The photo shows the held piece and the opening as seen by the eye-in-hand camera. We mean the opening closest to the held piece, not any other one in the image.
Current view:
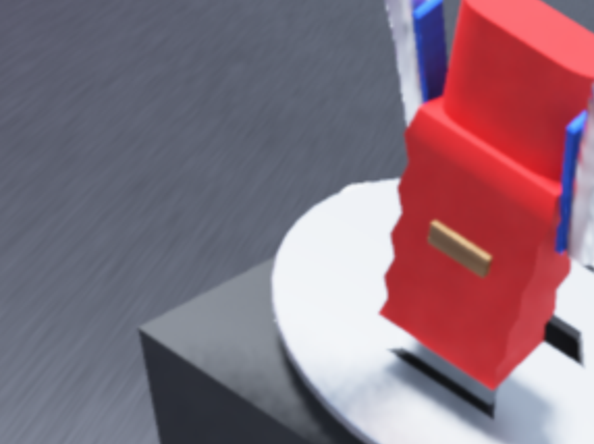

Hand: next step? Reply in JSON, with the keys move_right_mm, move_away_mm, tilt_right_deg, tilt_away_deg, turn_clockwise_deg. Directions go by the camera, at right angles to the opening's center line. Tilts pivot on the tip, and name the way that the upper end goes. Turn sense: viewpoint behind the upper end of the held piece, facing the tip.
{"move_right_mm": 0.0, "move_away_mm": 0.0, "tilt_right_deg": 0, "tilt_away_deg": 0, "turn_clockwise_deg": 0}
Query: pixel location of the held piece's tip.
[452, 367]
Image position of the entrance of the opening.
[451, 374]
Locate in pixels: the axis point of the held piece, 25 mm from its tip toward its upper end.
[480, 269]
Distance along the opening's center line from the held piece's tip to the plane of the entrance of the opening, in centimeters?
0.21 cm
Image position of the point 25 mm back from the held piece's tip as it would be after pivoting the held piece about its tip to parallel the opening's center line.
[479, 268]
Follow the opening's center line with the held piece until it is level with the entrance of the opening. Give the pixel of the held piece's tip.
[451, 374]
